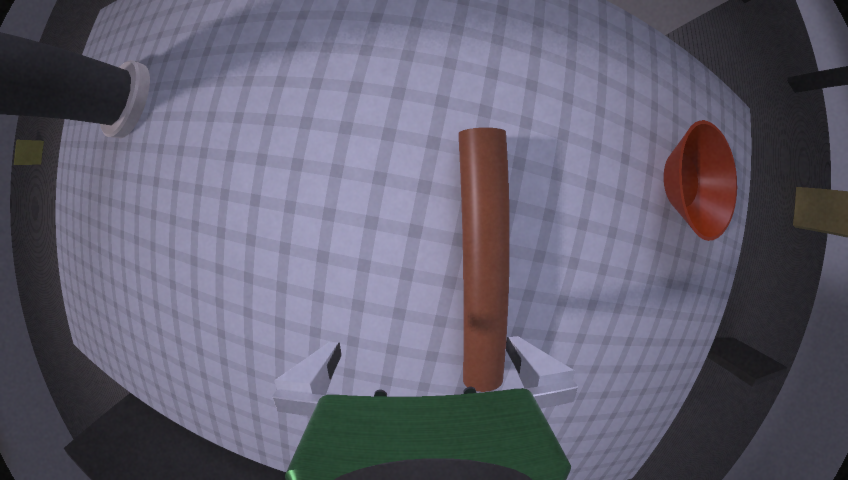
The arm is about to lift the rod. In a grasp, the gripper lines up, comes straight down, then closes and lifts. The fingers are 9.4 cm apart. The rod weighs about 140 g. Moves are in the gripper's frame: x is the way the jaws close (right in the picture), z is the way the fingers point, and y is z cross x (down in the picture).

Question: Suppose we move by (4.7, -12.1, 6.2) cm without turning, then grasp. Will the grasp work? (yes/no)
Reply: yes
